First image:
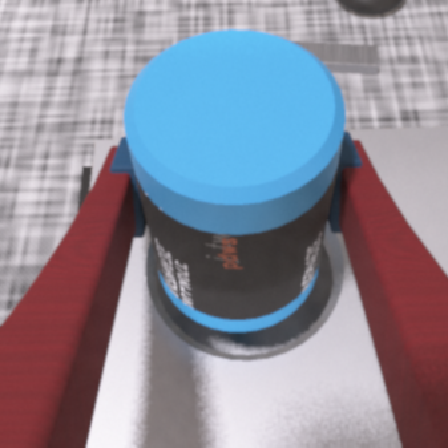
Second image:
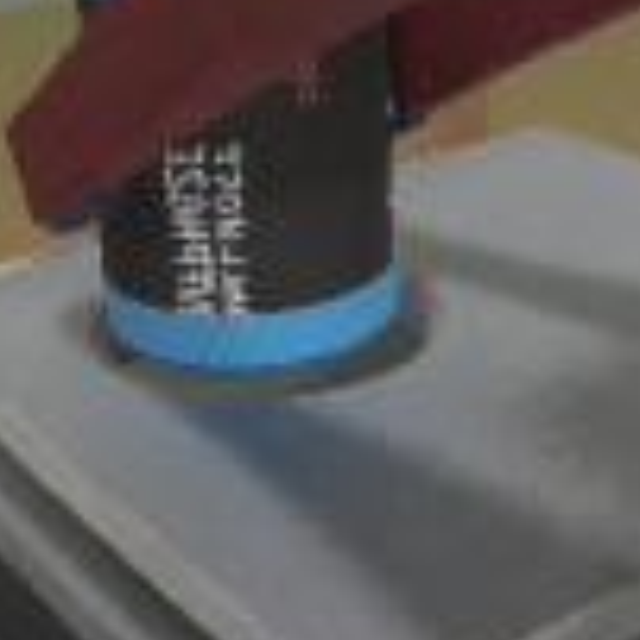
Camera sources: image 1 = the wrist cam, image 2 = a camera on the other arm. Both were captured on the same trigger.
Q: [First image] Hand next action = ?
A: It's lined up and straight, so guide it straight in.
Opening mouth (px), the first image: [244, 261]
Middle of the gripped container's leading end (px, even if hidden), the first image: [238, 256]
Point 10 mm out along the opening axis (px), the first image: [244, 241]
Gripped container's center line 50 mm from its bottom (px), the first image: [234, 131]
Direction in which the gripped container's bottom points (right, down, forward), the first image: [0.03, 0.60, 0.80]
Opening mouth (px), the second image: [267, 317]
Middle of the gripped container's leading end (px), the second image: [253, 316]
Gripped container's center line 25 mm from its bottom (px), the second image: [240, 136]
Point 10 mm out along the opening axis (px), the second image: [262, 247]
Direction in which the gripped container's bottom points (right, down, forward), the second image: [0.01, 0.95, 0.30]
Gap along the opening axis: 0.1 mm
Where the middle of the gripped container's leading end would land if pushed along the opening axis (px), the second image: [253, 317]
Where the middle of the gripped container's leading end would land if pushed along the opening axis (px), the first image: [238, 257]
